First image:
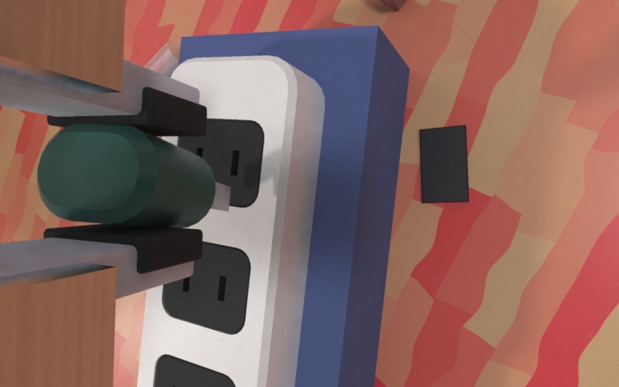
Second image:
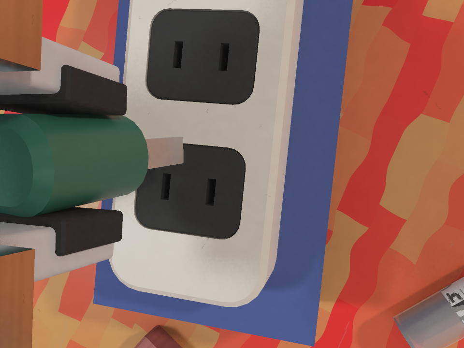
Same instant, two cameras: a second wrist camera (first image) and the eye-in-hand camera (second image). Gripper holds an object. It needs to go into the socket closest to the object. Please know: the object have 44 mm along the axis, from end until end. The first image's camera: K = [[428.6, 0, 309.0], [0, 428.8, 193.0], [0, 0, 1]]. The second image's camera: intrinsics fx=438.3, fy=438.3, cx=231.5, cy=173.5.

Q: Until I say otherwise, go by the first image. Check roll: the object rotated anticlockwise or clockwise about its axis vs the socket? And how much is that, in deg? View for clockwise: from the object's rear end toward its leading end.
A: anticlockwise, 3.9°
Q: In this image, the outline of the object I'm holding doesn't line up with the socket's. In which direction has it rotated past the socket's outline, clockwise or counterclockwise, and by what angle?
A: Counterclockwise, 3.9°.
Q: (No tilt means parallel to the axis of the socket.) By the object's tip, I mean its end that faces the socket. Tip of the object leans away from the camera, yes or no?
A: Yes
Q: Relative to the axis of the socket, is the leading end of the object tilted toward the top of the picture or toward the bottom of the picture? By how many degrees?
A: down, 6.2°
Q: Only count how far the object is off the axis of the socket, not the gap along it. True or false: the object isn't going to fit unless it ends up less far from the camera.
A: False
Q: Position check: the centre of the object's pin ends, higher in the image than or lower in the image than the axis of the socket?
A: lower
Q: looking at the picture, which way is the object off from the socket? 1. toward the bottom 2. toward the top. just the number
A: 1
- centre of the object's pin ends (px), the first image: (204, 197)
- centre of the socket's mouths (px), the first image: (216, 161)
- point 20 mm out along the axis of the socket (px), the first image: (165, 153)
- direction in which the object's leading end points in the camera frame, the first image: [0.19, 0.11, 0.98]
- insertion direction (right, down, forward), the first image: [0.42, 0.02, 0.91]
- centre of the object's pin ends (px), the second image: (159, 149)
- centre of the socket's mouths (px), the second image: (187, 189)
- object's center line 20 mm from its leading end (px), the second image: (101, 155)
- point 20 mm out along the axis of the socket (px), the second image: (158, 194)
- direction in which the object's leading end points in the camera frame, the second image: [0.45, -0.11, 0.88]
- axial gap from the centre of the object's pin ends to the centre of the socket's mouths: 10 mm
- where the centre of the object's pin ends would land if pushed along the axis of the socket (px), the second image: (174, 150)
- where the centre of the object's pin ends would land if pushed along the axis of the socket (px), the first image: (227, 198)
